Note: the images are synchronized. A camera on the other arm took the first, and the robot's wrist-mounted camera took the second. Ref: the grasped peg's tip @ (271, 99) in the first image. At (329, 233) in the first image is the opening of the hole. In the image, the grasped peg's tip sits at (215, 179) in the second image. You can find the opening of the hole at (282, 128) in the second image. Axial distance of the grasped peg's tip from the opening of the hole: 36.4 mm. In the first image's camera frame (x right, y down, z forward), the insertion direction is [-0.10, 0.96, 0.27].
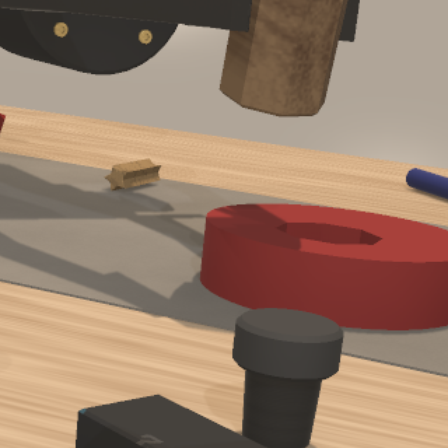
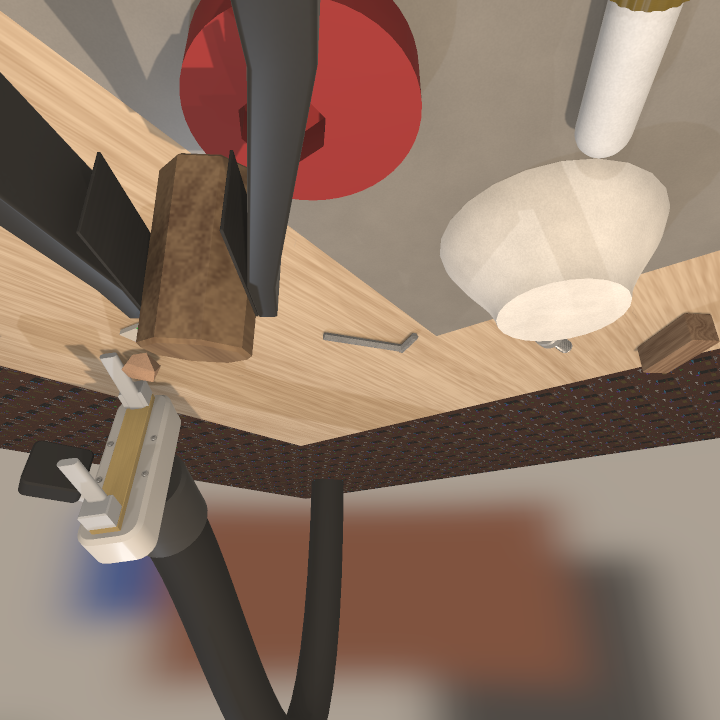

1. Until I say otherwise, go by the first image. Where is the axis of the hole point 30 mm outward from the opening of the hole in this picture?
(342, 130)
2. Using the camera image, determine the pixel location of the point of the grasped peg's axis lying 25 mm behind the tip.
(289, 13)
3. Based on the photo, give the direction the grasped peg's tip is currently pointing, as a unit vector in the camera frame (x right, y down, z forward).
[-0.17, 0.86, 0.49]
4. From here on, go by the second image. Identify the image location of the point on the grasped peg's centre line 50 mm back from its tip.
(197, 342)
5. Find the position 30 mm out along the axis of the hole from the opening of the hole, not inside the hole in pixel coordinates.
(277, 195)
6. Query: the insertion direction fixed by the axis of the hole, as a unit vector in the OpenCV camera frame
[-0.01, -0.91, 0.41]
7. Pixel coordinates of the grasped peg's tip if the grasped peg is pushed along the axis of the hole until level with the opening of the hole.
(227, 93)
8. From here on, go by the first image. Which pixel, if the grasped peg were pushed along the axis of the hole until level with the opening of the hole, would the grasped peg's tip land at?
(257, 223)
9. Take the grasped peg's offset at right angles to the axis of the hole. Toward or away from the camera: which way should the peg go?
Toward the camera
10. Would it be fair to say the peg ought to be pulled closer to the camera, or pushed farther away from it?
pulled
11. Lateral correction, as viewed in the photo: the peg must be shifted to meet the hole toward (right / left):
Right
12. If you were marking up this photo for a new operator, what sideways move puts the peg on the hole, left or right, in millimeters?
Right, 21 mm
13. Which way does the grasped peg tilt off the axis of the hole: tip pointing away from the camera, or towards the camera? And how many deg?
away, 13°
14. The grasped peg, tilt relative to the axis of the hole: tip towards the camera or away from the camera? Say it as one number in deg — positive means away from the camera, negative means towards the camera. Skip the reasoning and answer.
13
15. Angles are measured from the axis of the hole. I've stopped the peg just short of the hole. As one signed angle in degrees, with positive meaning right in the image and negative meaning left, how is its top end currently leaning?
5°
